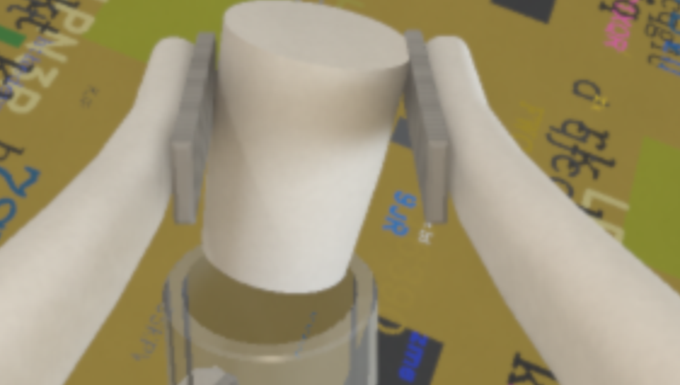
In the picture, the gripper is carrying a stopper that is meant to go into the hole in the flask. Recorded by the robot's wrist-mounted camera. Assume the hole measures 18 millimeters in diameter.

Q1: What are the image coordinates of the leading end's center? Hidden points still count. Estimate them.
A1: (274, 253)
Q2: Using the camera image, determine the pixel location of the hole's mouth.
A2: (269, 287)
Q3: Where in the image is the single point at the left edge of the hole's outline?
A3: (182, 288)
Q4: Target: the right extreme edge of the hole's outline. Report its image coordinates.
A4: (357, 285)
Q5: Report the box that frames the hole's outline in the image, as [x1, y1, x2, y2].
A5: [181, 236, 357, 344]
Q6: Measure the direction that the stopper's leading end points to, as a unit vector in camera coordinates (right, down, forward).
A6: [-0.17, 0.93, 0.33]
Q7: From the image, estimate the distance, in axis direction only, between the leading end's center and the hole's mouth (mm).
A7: 2 mm
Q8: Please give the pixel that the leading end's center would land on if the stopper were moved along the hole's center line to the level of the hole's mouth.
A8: (274, 272)
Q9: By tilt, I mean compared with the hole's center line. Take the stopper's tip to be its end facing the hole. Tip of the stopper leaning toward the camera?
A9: Yes
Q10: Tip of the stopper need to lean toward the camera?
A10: No
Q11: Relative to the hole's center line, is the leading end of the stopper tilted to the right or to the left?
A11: left
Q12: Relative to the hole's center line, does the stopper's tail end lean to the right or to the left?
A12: right
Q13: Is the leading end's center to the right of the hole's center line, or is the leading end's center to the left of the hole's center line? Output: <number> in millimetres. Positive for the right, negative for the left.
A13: 1
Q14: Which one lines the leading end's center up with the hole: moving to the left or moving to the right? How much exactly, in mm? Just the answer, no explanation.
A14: left, 1 mm
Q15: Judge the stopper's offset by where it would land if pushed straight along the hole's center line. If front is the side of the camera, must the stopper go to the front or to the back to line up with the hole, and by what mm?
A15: To the front, 2 mm.
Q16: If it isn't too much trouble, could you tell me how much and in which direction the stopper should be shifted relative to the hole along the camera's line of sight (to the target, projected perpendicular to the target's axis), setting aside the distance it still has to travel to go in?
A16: 2 mm toward the camera
